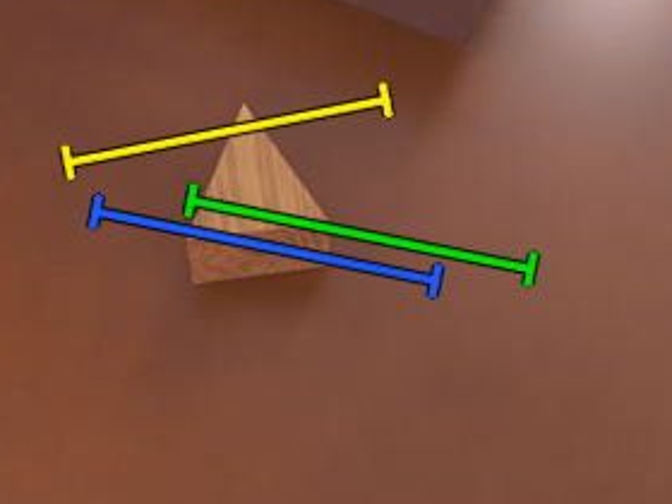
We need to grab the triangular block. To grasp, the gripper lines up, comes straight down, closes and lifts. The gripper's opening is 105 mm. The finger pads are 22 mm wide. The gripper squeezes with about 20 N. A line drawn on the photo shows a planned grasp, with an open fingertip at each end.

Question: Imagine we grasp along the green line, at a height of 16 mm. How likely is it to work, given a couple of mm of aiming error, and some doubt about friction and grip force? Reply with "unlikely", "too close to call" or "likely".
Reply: likely
